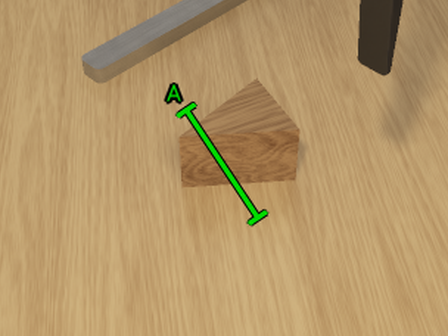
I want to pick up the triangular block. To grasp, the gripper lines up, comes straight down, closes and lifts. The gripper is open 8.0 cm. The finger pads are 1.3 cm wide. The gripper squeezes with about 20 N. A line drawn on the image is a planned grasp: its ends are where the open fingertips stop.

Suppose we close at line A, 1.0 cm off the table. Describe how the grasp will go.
It's held firmly, and lifts cleanly.
